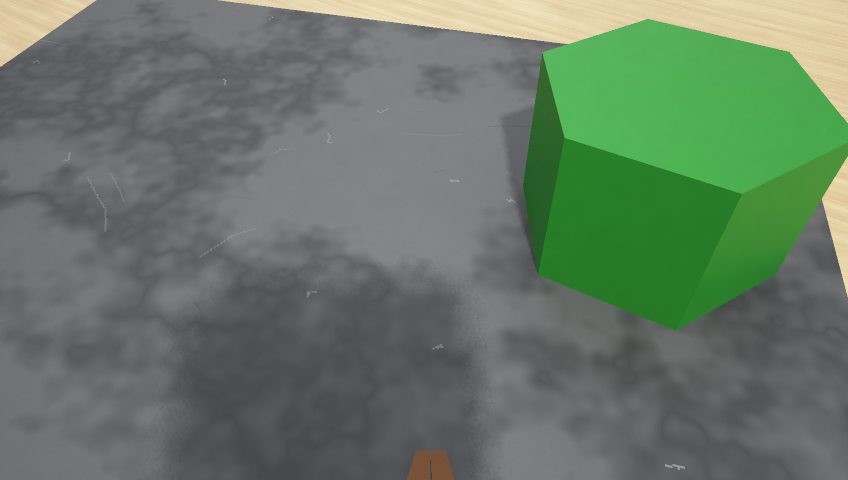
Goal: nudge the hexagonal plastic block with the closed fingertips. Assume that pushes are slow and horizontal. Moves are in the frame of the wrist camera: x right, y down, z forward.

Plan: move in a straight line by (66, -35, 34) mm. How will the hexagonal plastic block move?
It slides, and turns counterclockwise by about 15° (seen from above).
